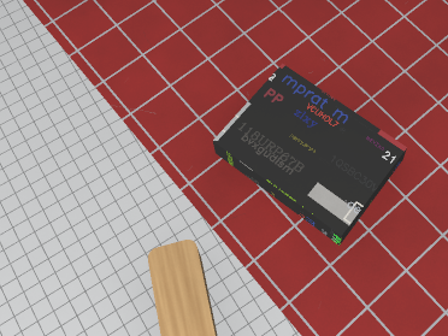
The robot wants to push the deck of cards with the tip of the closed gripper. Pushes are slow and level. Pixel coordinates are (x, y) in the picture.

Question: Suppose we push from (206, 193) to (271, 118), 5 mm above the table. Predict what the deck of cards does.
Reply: It slides, and turns clockwise by about 40° (seen from above).
